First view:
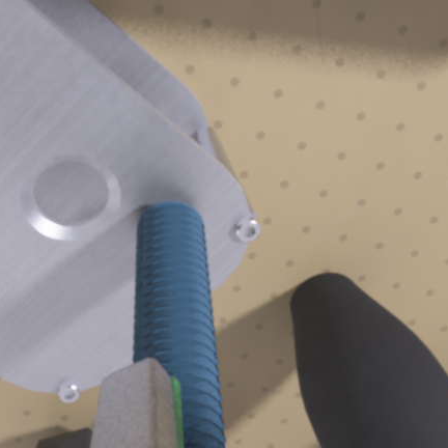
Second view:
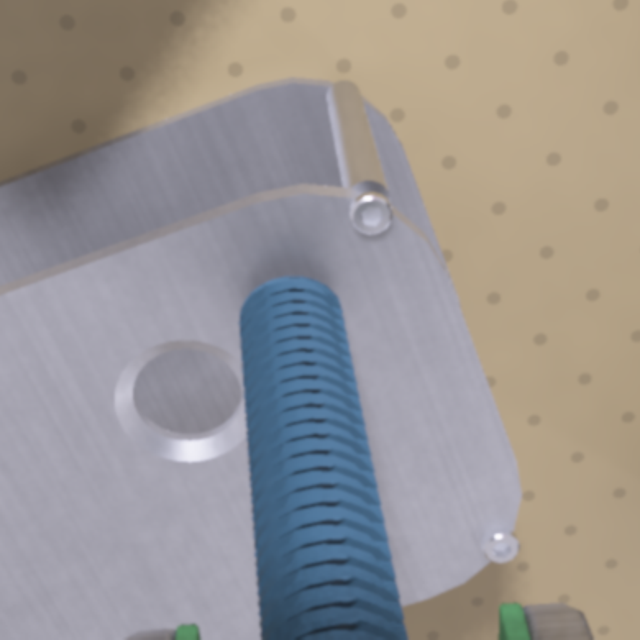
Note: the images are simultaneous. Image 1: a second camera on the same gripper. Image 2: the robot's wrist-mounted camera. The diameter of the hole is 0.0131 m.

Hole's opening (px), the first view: (71, 198)
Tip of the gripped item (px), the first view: (170, 225)
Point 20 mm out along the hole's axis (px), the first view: (72, 268)
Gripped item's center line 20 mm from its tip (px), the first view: (173, 312)
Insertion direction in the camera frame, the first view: [-0.11, -0.44, 0.89]
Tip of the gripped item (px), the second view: (290, 315)
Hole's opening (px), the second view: (186, 402)
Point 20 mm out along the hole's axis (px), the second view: (174, 518)
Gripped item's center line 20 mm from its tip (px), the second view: (308, 449)
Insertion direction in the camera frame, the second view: [-0.01, -0.38, 0.92]
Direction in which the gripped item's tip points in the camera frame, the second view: [-0.07, -0.52, 0.85]
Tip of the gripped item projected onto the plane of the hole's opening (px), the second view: (289, 306)
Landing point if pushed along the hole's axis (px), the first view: (168, 219)

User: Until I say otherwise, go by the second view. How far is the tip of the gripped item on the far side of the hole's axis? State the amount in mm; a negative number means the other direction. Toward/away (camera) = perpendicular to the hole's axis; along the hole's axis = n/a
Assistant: -13.5

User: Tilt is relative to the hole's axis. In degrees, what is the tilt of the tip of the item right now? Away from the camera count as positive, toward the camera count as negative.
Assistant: -9°

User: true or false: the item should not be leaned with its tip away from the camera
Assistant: false

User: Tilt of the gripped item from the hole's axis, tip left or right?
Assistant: Left

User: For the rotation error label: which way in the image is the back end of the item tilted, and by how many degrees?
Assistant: Right, 4°

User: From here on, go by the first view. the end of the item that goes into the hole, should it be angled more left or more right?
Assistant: left
